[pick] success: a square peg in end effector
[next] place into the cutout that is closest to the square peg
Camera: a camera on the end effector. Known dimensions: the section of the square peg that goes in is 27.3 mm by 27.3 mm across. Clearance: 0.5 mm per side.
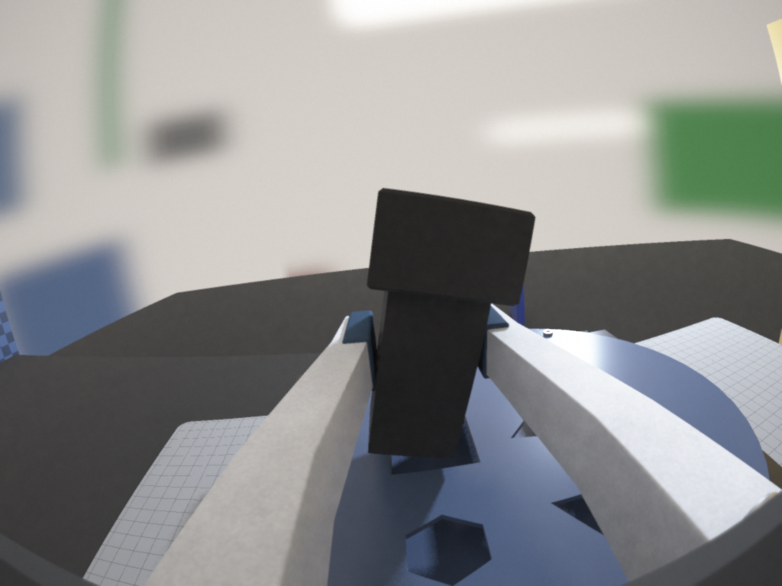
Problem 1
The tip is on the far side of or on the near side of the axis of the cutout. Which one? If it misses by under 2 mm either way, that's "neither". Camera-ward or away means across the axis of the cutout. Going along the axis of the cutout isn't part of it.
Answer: neither
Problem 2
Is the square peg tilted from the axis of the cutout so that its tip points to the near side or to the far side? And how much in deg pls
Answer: 0 degrees
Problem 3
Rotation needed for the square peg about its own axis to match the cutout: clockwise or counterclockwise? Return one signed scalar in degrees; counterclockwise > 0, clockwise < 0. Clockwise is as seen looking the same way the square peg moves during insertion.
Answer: -1
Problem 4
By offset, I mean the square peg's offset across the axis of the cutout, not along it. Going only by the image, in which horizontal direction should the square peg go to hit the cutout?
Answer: Rightward
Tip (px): x=408, y=433
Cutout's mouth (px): x=430, y=441
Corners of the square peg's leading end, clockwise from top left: x=372, y=410, x=438, y=415, x=449, y=458, x=370, y=453
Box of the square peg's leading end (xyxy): [370, 410, 449, 458]
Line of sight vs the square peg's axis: 54 degrees
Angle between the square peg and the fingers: 90 degrees
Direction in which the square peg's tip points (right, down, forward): [-0.13, 0.96, 0.27]
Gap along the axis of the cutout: 5.8 mm
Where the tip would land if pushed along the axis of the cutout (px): x=410, y=446
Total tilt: 15 degrees
